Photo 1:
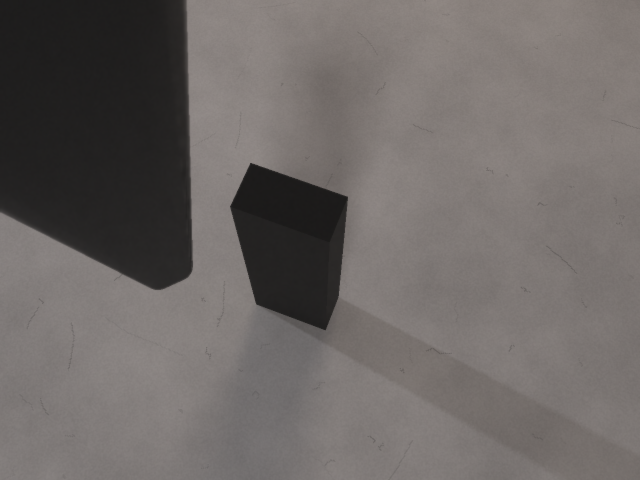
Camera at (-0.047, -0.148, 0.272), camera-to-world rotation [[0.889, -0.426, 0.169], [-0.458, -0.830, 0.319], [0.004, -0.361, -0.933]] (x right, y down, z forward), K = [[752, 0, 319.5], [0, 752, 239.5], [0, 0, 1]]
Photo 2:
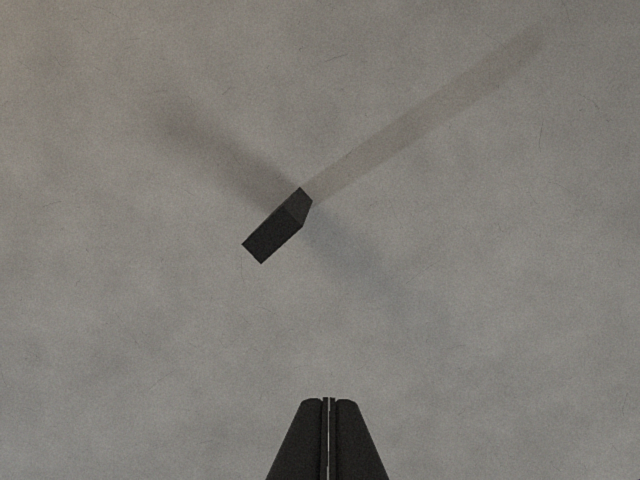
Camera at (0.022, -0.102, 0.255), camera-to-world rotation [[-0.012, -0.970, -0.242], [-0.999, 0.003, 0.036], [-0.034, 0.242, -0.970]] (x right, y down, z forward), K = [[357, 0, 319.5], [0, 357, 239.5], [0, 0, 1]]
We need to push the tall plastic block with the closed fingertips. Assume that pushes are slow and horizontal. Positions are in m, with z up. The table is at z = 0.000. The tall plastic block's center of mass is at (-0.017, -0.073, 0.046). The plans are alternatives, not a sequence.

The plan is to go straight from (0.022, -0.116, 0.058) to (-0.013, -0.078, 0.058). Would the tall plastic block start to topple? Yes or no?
Yes

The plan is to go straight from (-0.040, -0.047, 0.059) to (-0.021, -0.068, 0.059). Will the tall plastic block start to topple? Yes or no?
Yes
